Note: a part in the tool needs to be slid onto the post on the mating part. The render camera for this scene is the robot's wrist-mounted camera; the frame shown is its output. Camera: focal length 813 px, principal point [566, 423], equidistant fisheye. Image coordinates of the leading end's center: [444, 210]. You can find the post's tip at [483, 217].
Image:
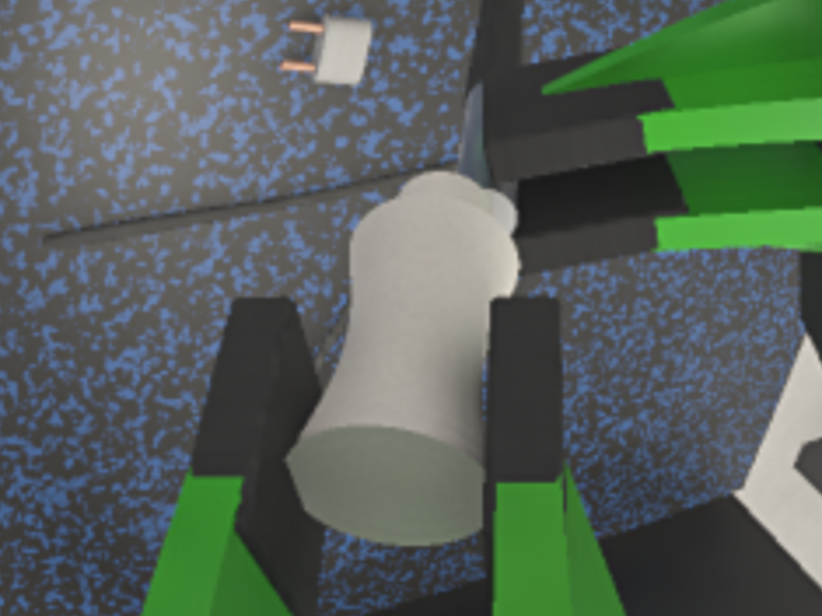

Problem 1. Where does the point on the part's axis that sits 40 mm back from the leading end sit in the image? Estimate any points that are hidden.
[394, 462]
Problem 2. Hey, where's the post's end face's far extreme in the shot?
[479, 245]
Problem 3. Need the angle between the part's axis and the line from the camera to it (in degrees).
38 degrees
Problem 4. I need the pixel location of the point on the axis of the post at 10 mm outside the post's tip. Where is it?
[479, 259]
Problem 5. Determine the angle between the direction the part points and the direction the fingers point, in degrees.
5 degrees
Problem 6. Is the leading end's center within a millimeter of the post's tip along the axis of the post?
yes
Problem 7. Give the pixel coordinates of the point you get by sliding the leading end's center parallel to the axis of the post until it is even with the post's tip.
[445, 207]
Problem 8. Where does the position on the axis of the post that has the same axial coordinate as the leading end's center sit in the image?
[482, 221]
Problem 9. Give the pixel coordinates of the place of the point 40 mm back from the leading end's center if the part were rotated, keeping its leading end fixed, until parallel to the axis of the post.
[413, 431]
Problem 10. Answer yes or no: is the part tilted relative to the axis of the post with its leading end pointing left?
no
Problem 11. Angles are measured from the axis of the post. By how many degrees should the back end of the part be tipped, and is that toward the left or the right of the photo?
2°, toward the right.
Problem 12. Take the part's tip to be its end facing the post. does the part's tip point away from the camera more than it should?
no
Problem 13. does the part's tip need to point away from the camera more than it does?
yes
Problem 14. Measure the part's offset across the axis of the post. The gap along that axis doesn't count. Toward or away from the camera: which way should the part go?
Away from the camera
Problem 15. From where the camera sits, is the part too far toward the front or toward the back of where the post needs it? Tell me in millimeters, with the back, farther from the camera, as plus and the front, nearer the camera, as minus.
-1.0 mm
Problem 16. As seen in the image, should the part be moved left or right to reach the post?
Right
